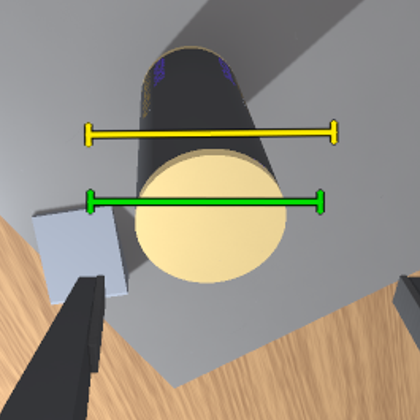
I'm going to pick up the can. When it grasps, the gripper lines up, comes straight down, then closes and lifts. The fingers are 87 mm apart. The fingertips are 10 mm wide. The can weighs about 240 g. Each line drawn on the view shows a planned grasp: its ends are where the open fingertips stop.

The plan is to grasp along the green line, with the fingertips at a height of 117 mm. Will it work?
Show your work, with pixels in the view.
Open fingertips: (90, 201) and (320, 201)
Way in: clear.
The fingers overlap it by 17 mm from their tips.
Width at the pads: 52 mm
Once gripped, the pads press on it head-on.
Weight: about 240 g
Center of mass: (197, 144), 1 mm horizontally from the middle of where it's gripped
The pads can hold that.
Answer: Yes.
